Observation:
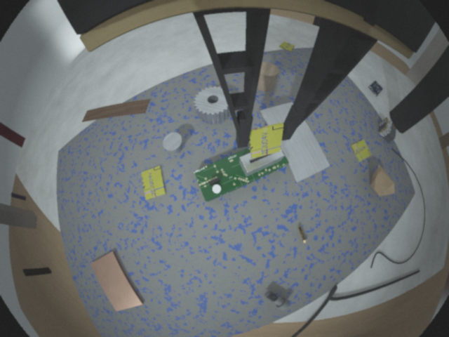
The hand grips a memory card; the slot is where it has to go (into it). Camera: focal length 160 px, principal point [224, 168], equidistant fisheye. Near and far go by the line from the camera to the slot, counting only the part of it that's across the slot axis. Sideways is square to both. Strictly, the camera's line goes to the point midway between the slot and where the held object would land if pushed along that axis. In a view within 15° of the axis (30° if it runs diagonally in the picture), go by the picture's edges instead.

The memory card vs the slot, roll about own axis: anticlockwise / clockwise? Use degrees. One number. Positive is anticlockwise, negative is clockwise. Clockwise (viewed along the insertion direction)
-13
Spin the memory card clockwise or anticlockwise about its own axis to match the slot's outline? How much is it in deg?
13° anticlockwise
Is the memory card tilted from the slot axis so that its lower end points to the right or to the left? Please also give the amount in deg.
13° right
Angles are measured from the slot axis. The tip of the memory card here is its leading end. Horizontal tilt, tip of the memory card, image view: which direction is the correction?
Left
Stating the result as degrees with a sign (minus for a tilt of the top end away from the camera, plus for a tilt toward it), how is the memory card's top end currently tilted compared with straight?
-6°
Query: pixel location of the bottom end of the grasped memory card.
[265, 154]
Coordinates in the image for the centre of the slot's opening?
[262, 156]
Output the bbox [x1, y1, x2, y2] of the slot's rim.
[249, 149, 275, 163]
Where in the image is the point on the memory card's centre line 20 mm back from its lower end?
[265, 138]
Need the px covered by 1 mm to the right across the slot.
1.2
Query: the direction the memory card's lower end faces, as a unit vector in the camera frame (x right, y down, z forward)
[0.21, 0.47, 0.86]
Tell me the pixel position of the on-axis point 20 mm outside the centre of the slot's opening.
[267, 146]
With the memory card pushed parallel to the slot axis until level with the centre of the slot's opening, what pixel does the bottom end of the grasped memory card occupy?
[263, 158]
